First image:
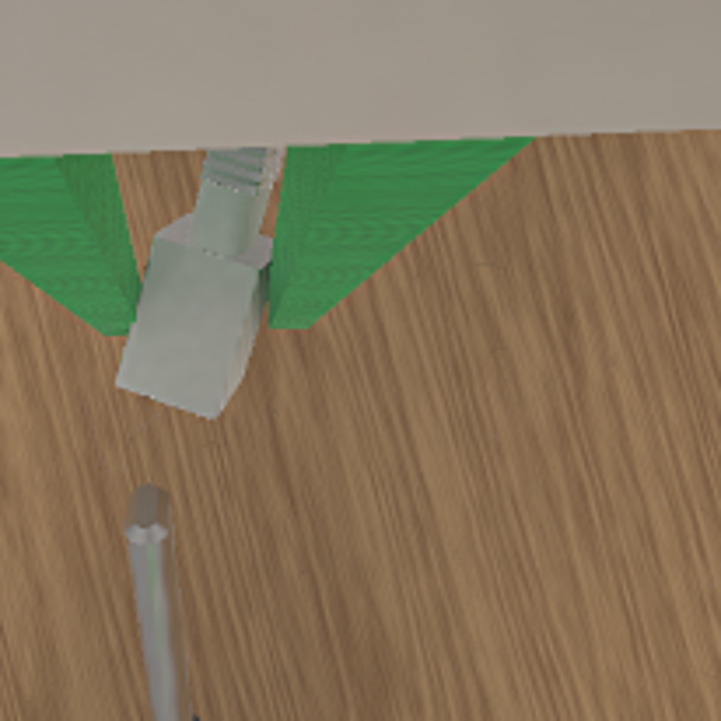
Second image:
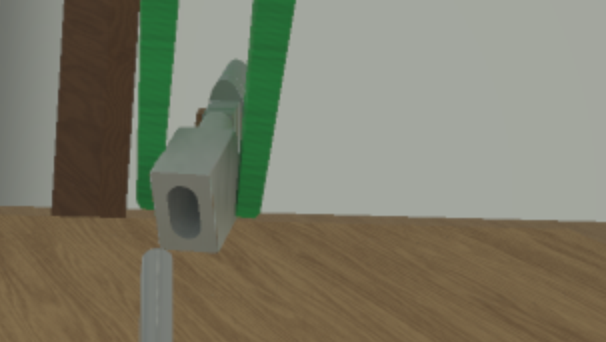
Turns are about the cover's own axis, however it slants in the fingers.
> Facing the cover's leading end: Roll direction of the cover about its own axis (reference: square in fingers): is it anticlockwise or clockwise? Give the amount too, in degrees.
Anticlockwise, 13.0°

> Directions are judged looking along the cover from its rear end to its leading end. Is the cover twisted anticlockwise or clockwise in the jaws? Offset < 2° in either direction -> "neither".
Clockwise

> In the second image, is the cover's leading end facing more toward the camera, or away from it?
Toward

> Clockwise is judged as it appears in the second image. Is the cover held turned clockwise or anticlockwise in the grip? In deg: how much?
Anticlockwise, 13.0°
